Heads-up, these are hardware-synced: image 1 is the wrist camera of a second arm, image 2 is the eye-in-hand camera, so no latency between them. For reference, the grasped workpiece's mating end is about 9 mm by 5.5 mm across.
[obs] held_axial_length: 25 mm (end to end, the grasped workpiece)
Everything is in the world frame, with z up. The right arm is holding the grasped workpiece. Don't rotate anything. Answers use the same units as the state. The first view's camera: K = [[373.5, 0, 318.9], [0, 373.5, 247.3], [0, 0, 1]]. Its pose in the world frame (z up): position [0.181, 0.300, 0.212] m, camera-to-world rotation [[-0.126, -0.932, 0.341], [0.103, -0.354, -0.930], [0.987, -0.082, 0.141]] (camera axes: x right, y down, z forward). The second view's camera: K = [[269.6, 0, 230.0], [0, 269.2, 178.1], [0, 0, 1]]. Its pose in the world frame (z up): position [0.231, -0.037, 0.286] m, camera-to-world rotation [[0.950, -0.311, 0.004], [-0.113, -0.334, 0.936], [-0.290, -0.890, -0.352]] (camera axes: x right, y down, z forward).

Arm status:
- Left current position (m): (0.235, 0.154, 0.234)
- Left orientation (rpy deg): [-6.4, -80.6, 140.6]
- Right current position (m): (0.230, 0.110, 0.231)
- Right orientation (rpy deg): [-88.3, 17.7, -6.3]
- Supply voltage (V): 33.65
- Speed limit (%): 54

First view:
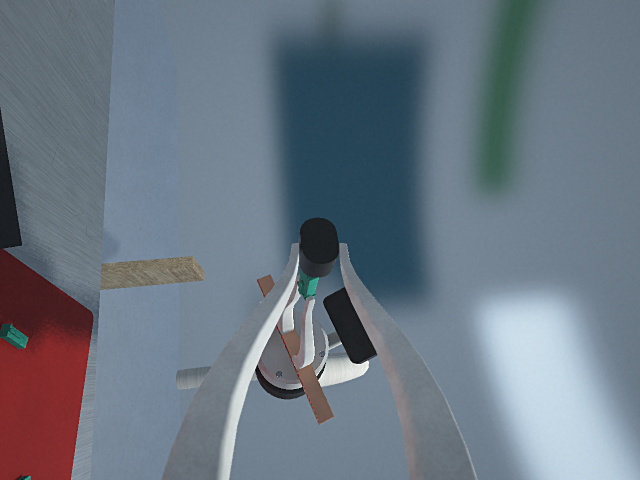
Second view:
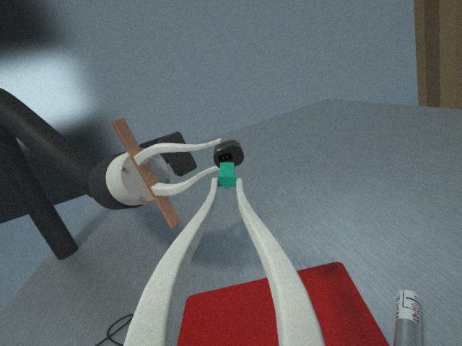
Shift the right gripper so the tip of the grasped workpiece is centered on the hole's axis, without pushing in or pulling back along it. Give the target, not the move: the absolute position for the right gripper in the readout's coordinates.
(0.230, 0.110, 0.233)
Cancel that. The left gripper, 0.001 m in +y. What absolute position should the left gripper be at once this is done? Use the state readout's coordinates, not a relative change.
(0.235, 0.155, 0.234)
